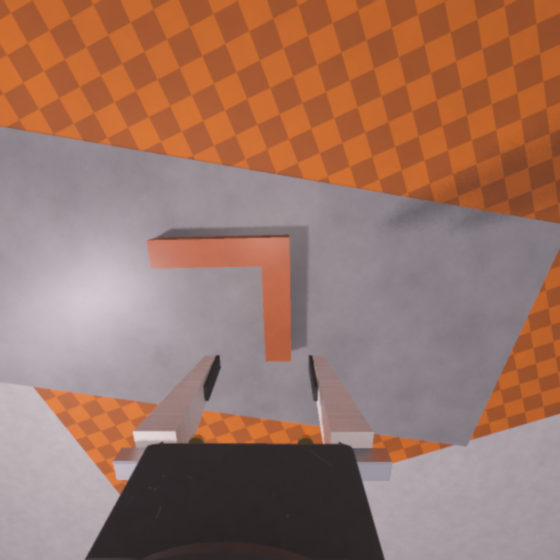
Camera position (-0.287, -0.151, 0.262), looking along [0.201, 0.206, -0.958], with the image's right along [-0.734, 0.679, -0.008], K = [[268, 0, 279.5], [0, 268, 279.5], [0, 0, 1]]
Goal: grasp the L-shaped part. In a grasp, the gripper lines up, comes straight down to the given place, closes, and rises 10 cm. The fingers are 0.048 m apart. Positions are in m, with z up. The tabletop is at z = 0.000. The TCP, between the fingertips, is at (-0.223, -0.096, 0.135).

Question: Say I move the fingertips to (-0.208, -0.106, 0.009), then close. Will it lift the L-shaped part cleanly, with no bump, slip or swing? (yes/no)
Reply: no

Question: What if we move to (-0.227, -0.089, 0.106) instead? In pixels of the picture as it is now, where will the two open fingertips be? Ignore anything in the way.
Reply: (243, 338) and (316, 338)

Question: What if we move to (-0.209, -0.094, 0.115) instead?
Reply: (215, 357) and (291, 357)

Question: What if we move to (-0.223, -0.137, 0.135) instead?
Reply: (161, 309) and (255, 309)

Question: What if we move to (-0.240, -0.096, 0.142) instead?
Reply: (239, 350) and (334, 350)
